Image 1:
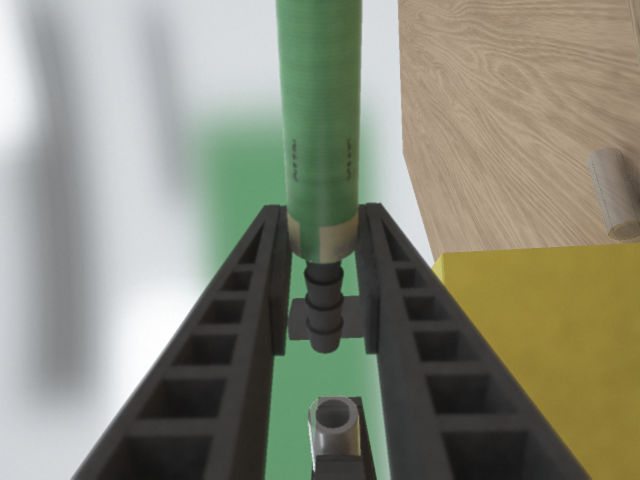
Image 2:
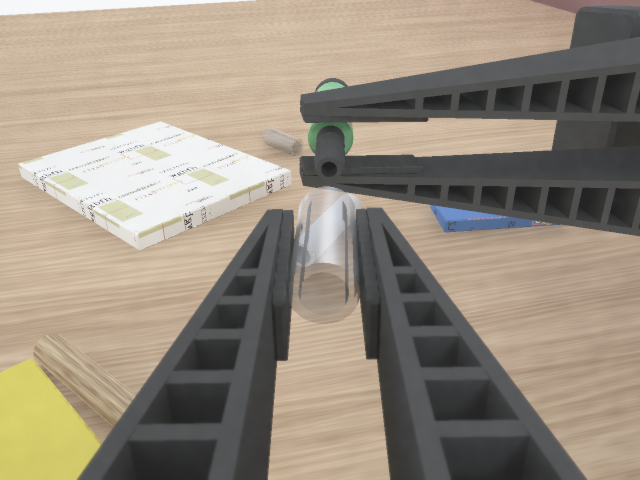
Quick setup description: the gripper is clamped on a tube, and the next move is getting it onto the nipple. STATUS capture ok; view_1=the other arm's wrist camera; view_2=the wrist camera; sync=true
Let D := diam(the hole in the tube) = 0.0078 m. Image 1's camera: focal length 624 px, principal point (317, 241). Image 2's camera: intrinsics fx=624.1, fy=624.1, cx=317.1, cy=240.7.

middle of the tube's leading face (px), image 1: (333, 413)
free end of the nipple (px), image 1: (325, 343)
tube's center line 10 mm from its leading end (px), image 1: (335, 441)
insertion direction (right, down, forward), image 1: [-0.02, -0.81, -0.59]
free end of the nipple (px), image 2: (329, 169)
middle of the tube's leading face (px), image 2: (327, 212)
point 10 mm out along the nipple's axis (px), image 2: (328, 184)
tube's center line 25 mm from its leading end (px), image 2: (324, 279)
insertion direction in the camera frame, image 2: [0.03, -0.43, 0.90]
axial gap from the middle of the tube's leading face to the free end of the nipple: 22 mm
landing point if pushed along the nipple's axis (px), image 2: (329, 175)
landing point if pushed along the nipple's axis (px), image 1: (332, 343)

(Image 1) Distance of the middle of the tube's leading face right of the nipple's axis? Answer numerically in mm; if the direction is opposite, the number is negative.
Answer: 1

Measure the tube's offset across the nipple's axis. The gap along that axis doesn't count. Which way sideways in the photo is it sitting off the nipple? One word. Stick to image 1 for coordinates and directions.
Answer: right

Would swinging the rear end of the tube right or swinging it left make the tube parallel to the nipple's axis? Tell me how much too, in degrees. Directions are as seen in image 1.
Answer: left, 3°

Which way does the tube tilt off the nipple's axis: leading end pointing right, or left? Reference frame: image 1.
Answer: left
